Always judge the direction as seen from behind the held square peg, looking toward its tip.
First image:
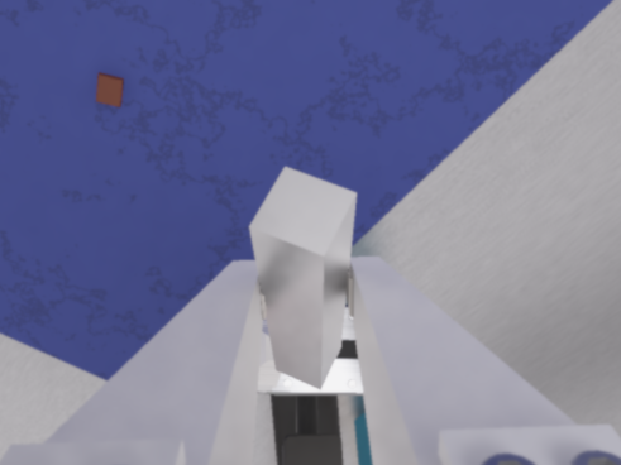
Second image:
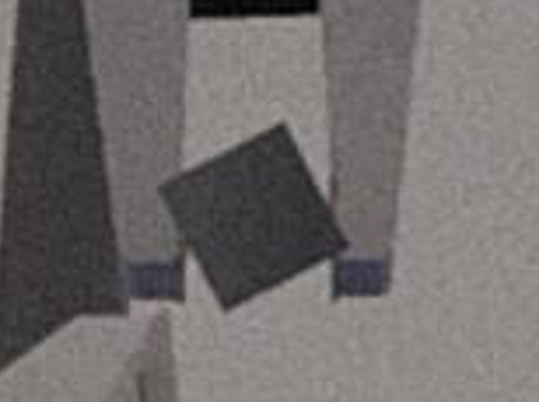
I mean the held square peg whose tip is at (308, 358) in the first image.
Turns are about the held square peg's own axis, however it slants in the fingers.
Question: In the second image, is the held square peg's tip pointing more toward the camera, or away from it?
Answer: toward

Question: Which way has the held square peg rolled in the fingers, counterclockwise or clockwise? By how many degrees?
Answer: clockwise, 27°

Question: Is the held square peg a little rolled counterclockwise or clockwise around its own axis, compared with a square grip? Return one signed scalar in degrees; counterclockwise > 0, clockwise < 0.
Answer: -27
